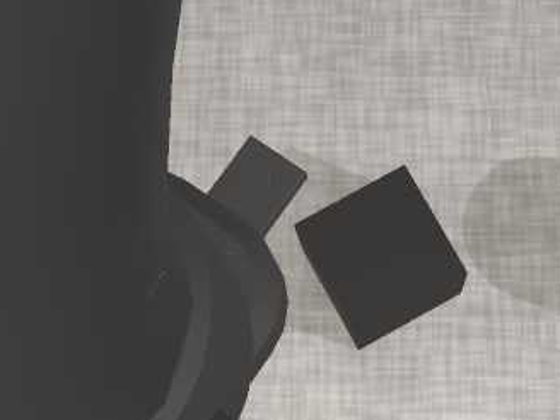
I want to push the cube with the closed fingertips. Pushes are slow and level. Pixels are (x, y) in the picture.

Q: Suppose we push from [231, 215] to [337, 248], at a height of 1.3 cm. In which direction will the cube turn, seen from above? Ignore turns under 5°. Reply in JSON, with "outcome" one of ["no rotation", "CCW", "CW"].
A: {"outcome": "no rotation"}
